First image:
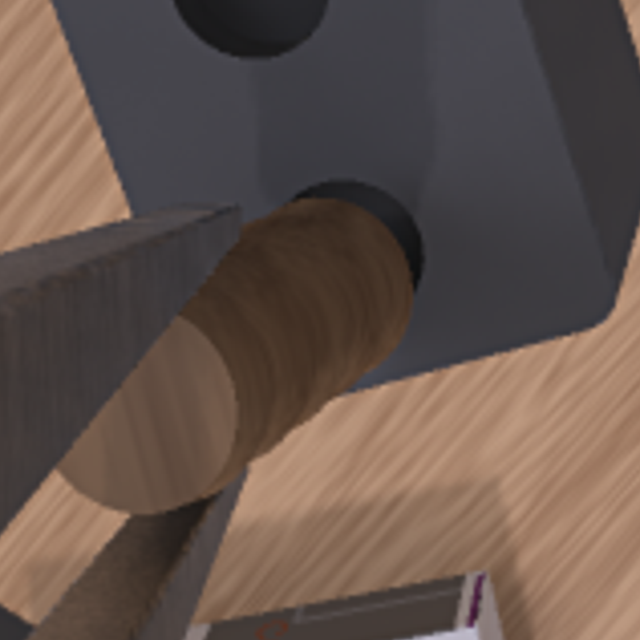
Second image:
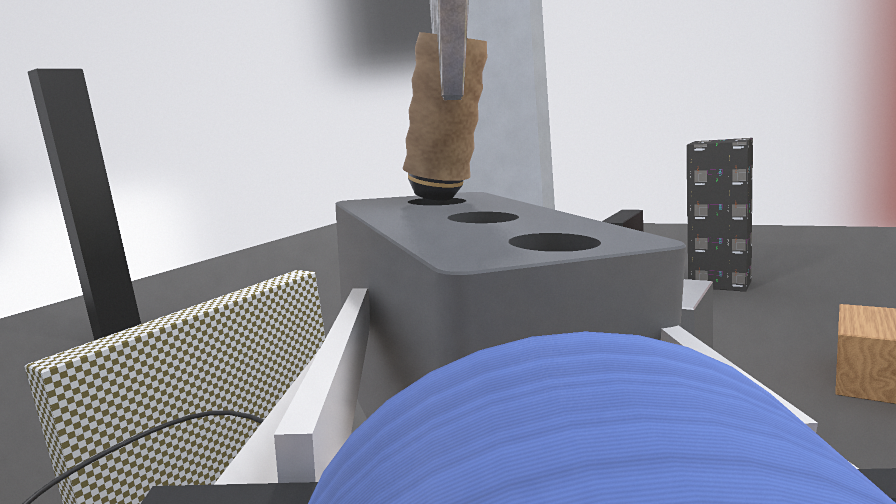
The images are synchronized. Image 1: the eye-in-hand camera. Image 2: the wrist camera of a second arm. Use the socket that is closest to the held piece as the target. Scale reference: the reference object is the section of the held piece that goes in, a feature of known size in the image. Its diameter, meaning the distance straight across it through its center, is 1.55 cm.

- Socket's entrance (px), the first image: (346, 254)
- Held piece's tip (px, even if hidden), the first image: (350, 273)
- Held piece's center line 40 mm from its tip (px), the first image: (149, 399)
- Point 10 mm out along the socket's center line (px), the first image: (318, 292)
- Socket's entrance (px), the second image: (436, 201)
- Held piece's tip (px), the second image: (433, 195)
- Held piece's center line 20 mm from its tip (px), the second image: (442, 123)
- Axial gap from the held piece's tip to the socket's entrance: 2 mm
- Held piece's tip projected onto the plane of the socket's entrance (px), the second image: (433, 200)
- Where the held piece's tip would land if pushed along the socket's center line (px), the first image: (354, 267)

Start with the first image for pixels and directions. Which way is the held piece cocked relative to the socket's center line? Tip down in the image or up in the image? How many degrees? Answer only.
Down, 8°

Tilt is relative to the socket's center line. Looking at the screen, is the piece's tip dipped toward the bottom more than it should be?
Yes

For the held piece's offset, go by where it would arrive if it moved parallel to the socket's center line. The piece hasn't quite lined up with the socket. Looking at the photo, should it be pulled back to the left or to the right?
It should be pulled back to the left.

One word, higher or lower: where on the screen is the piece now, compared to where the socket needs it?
lower

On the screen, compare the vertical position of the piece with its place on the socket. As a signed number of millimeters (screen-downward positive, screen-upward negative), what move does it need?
-1 mm

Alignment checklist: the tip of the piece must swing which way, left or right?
left

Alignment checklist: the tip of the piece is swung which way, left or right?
right

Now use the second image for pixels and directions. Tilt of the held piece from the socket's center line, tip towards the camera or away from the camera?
Away
